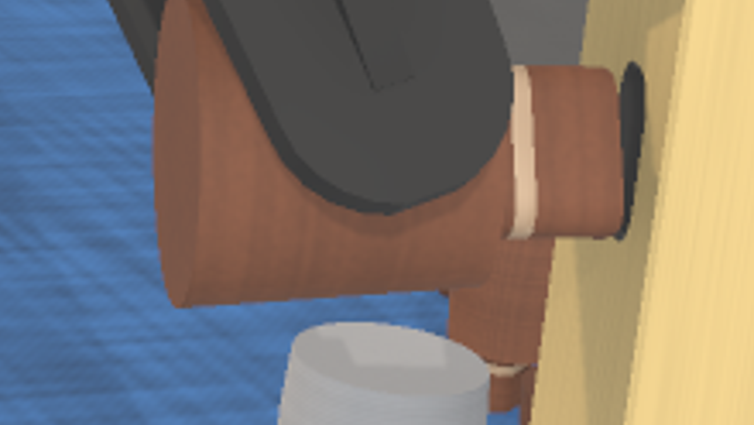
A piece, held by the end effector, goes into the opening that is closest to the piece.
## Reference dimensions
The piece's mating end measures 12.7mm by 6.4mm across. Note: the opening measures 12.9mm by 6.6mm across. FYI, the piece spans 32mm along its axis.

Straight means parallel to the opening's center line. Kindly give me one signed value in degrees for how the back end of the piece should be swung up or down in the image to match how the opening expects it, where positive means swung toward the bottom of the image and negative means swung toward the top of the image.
-3°
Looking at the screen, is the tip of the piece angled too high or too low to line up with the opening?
Too high
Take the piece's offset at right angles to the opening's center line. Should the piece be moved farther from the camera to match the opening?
Yes
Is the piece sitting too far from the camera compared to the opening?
No
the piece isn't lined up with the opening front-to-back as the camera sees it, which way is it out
forward, toward the camera
